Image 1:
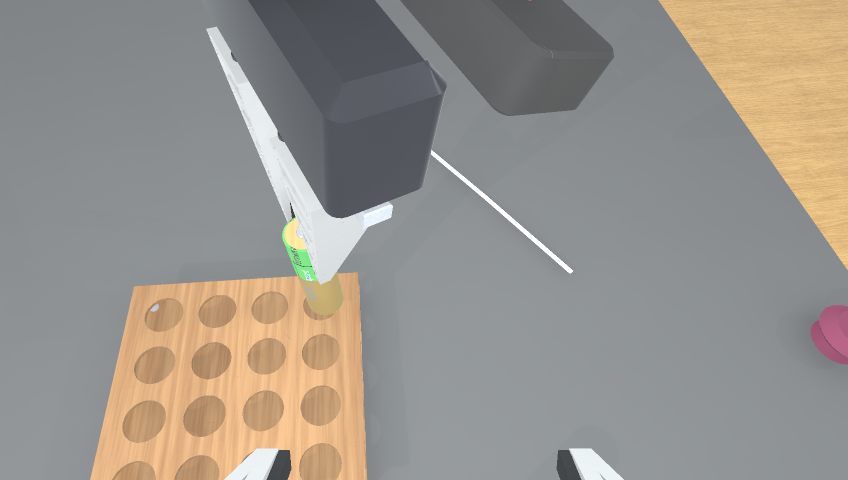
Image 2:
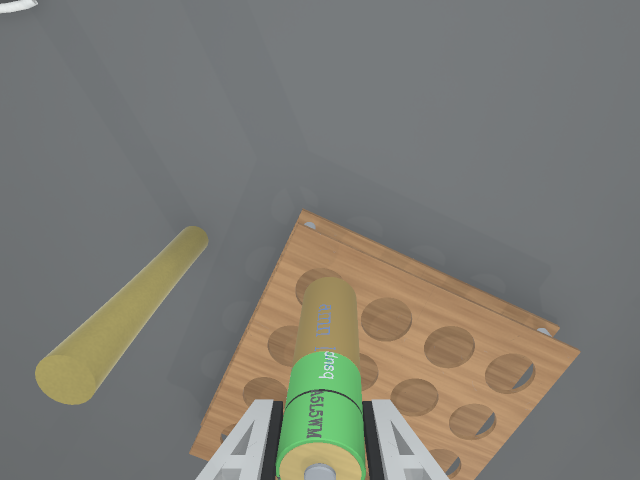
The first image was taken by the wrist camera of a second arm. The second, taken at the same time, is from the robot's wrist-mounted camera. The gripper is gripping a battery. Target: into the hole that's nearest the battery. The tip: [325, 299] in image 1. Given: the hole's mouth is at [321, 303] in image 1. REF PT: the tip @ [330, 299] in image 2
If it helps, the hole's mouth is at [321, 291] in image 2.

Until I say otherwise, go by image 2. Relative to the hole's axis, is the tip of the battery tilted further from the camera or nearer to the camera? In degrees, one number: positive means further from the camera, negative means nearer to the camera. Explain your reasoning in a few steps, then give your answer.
If it were straight, the battery would be seen about 30° from end-on
It's seen about 32° from end-on
Its rear end leans 32 - 30 = 2° further from the camera, so its tip points nearer to the camera
=> -2
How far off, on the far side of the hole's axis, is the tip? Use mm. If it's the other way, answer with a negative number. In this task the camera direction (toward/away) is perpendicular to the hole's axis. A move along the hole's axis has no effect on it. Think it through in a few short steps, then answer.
Image 2: tip at [330, 299], hole at [321, 291]
Image 1: tip at [325, 299], hole at [321, 303]
Let g be the gap along the axis, d the offset away from image 2's camera, and s the offset to the right in image 2
s ≈ 3.4 mm
In image 2 it looks 2.5 mm out along the axis: 0.48 g + 0.88 d - 0.02 s = 2.5
In image 1 it looks 2.9 mm across the axis (right is positive): -0.99 d + 0.14 s = 2.9
Solving: g = 9.8 mm, d = -2.4 mm
=> -2.4
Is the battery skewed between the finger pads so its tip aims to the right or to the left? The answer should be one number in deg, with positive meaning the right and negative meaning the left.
3
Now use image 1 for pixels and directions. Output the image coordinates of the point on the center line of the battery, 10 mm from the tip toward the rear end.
[323, 290]
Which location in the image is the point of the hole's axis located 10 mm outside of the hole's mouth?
[319, 295]
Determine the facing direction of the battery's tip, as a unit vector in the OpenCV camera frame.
[-0.03, 0.53, 0.85]
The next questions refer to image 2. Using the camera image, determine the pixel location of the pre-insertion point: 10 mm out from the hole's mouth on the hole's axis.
[319, 305]
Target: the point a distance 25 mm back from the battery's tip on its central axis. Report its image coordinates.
[327, 346]
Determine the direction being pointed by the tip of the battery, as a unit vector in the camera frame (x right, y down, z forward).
[0.05, -0.37, 0.93]
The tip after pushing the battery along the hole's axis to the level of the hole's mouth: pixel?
[330, 286]
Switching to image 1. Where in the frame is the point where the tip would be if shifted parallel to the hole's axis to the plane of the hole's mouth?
[327, 307]
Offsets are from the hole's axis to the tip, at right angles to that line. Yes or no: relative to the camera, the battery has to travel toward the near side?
No
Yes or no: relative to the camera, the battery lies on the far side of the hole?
No
